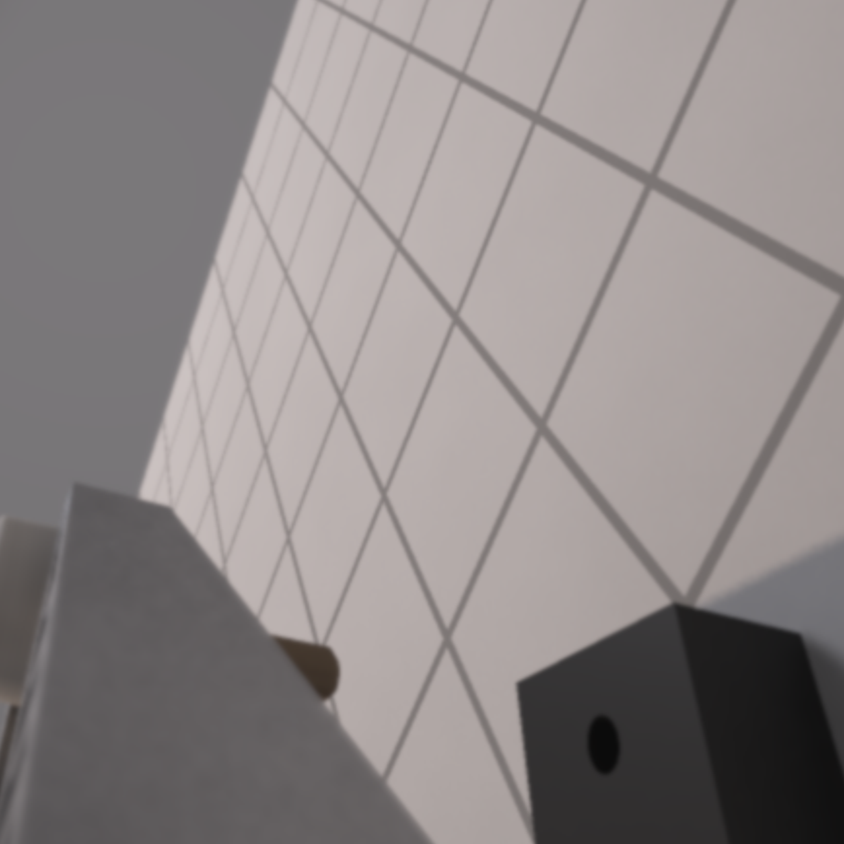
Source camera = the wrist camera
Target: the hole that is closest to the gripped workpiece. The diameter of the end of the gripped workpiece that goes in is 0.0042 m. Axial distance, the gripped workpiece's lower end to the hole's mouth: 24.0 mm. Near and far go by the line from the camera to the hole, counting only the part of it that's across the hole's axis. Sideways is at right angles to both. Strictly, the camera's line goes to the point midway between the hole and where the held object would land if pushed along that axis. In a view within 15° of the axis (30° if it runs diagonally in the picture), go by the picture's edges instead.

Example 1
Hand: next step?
It's lined up and straight, so slide it straight in.
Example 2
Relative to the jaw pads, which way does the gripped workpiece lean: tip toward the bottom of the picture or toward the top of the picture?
up
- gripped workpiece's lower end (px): (333, 675)
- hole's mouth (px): (603, 744)
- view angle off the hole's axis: 57°
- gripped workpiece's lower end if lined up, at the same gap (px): (332, 681)
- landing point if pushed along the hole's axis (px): (604, 738)
